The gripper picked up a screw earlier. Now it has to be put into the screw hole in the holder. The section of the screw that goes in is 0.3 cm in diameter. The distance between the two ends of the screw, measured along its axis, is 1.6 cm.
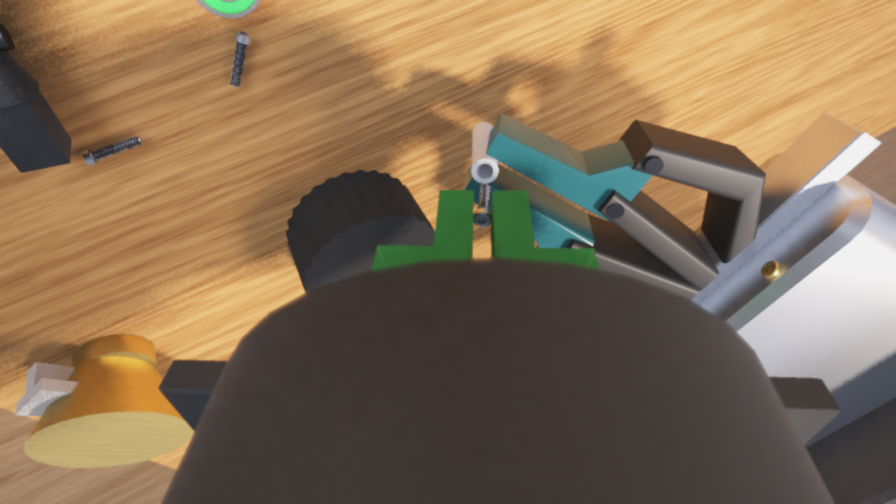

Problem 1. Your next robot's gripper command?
Tilt the screw's rear end 4° right and 3° towards the camera, pivoting on its tip. Move the screw 4.7 mm towards the camera. Then push it straight in.
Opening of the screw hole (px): [485, 171]
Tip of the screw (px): [485, 187]
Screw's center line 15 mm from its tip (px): [482, 218]
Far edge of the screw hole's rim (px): [485, 178]
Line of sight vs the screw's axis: 31°
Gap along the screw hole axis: 0.6 mm
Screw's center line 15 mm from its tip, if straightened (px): [485, 215]
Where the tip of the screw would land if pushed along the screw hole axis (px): [485, 186]
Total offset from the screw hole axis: 4.7 mm
